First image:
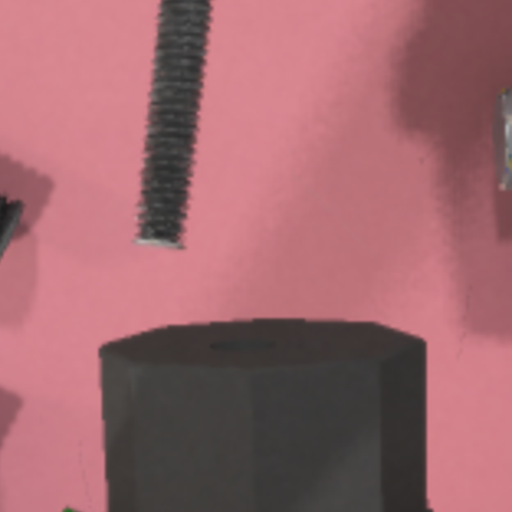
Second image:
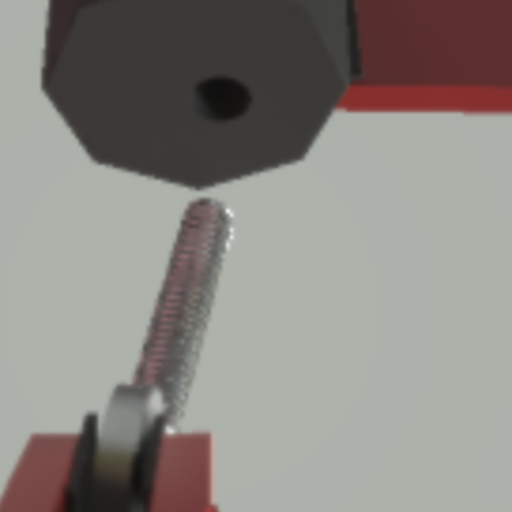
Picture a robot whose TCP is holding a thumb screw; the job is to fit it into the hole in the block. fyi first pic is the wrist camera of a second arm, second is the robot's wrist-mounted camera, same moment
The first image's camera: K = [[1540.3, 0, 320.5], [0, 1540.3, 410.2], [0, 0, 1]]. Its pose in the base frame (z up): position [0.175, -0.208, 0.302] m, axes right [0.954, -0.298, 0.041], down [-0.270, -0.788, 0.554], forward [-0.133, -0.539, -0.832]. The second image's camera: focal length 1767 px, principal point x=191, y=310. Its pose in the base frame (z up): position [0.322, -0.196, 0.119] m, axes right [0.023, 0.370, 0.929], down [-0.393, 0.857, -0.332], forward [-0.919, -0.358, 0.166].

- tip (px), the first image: x=158, y=247
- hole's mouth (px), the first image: x=242, y=345
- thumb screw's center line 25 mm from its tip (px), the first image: x=185, y=8
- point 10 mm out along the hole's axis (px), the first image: x=239, y=250
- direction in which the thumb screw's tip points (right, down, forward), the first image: [-0.12, 0.99, 0.03]
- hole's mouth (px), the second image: x=220, y=99
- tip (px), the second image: x=209, y=217
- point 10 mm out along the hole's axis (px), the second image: x=220, y=163
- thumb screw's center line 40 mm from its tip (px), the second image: x=134, y=477
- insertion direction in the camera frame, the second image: [0.01, -0.78, 0.63]
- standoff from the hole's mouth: 10.3 mm
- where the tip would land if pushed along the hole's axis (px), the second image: x=209, y=151
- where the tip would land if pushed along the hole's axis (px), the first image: x=163, y=344
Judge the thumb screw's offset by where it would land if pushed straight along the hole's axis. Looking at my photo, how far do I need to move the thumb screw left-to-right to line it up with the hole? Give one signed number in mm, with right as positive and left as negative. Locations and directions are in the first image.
+8.4 mm
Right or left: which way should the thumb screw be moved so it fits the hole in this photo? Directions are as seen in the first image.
right
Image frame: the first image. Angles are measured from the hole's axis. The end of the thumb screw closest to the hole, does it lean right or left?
It leans left.
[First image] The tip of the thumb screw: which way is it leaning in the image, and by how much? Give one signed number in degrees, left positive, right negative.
9°
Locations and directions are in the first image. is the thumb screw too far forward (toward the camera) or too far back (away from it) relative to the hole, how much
too far back, 2.2 mm
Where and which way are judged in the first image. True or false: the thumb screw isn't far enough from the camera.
False
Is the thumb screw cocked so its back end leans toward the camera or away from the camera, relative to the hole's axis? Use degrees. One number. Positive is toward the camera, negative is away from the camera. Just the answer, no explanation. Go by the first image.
-9
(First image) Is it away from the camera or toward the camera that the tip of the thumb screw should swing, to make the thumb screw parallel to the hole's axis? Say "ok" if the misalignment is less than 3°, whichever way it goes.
away
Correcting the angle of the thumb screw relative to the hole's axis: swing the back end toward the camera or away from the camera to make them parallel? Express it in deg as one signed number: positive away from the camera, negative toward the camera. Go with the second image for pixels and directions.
8
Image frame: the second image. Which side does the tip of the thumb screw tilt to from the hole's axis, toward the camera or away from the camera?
away
